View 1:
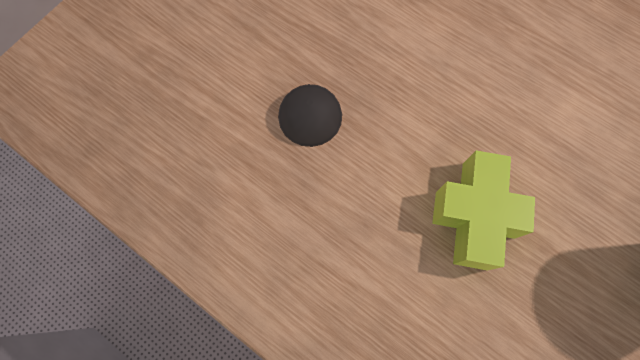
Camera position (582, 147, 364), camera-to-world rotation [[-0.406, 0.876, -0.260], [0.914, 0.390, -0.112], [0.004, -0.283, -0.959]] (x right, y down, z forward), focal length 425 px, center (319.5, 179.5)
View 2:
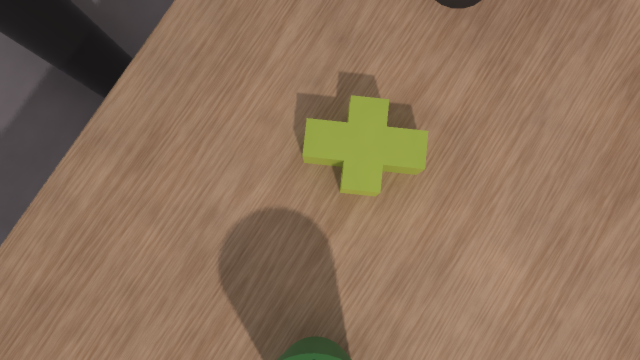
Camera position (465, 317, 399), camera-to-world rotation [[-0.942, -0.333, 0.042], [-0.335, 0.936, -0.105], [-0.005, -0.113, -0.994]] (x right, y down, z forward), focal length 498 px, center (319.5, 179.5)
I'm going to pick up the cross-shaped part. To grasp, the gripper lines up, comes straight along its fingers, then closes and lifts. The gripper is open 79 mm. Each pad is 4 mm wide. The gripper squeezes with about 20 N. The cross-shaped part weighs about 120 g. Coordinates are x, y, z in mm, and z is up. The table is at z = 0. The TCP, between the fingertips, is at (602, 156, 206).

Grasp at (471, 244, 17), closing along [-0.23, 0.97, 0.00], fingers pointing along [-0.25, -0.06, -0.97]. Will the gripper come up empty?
No.
